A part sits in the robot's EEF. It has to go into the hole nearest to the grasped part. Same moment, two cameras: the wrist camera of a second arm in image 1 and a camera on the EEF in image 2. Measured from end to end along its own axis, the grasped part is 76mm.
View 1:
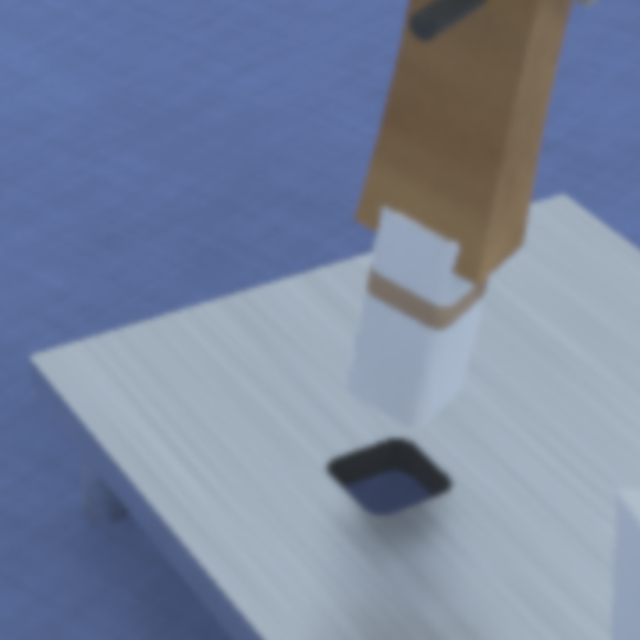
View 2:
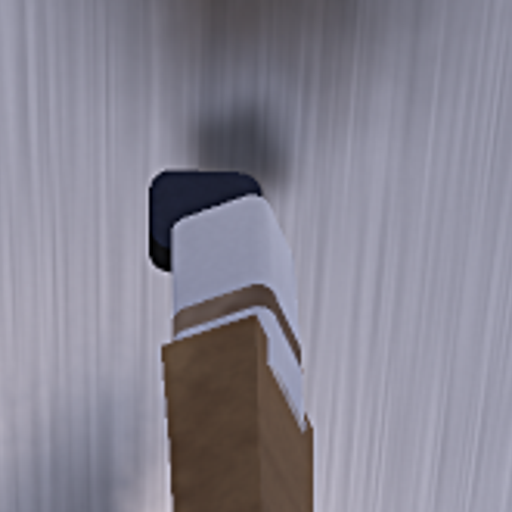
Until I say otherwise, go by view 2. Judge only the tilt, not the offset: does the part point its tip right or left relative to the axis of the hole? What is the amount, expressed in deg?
left, 3°
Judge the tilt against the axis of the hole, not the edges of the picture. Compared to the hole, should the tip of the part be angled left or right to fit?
Right.
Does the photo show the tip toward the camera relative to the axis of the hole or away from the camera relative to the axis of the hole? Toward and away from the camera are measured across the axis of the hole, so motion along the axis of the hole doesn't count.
toward
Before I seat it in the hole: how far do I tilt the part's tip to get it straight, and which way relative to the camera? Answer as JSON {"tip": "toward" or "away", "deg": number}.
{"tip": "away", "deg": 8}
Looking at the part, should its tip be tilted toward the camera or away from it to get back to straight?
away
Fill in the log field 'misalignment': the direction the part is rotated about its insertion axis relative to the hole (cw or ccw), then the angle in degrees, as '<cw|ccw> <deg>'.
ccw 24
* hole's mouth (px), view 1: [389, 475]
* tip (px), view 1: [403, 389]
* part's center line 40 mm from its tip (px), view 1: [484, 31]
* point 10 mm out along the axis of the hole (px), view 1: [394, 391]
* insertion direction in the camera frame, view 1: [-0.02, 0.85, 0.53]
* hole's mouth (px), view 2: [204, 223]
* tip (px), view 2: [233, 244]
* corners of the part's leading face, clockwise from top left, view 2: [169, 223], [261, 190], [296, 265], [207, 296]
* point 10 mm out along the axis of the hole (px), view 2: [201, 280]
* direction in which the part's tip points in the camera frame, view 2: [-0.02, -0.78, 0.62]
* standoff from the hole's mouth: 7.8 mm
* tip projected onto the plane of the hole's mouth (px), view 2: [235, 200]
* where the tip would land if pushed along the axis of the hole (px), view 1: [398, 454]
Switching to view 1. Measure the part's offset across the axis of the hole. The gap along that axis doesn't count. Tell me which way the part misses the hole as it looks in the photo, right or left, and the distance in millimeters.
Right, 0.8 millimeters
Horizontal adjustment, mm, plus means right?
-0.8 mm
